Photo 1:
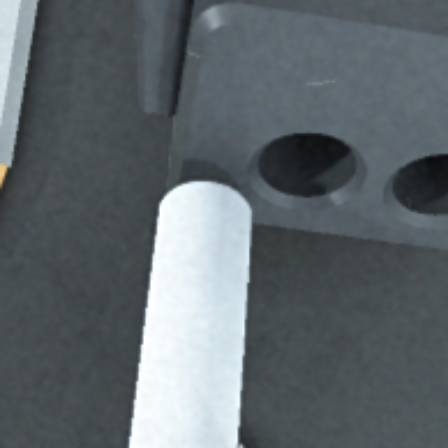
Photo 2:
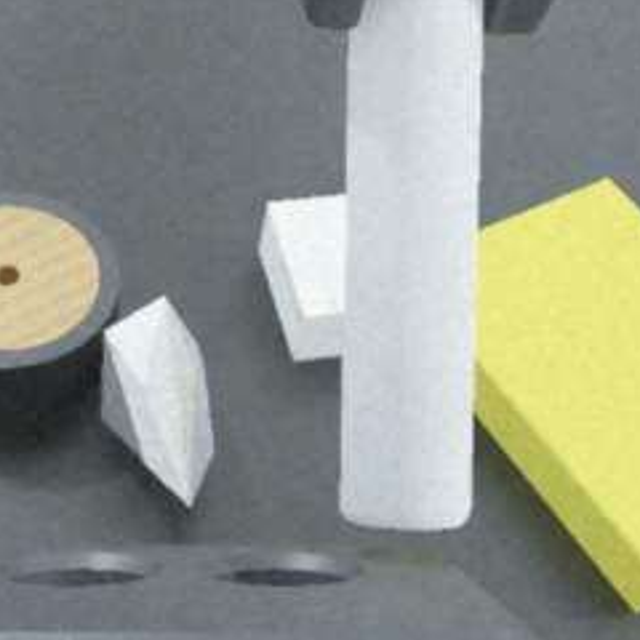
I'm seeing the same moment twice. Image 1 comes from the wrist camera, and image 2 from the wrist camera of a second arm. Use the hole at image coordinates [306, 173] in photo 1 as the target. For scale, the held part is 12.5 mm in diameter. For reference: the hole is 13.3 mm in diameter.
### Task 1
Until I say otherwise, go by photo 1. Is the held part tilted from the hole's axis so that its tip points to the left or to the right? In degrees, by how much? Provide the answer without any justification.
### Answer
1° right
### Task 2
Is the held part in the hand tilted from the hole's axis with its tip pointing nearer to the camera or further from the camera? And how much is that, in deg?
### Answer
0°
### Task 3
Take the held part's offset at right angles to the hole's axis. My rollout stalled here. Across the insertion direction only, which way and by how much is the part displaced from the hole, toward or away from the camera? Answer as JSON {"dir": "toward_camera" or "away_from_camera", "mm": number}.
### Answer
{"dir": "away_from_camera", "mm": 3.9}
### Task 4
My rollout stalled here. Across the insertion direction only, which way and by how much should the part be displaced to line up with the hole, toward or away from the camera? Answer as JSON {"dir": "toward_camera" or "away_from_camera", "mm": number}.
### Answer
{"dir": "toward_camera", "mm": 3.9}
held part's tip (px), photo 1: (206, 208)
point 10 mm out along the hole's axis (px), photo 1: (306, 232)
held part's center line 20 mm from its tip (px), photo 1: (194, 333)
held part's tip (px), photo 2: (404, 520)
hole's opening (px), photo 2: (279, 568)
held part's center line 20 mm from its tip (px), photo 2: (408, 315)
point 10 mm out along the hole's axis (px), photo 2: (280, 461)
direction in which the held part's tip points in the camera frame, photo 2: [-0.01, 1.00, 0.05]
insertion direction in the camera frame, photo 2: [0.00, 1.00, 0.06]
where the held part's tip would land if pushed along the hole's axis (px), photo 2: (403, 556)
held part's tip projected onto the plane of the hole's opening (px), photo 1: (208, 187)
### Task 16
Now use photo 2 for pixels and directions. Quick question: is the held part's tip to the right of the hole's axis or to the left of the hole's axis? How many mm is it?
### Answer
11.7 mm right
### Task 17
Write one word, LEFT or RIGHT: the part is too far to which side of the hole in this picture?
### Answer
RIGHT
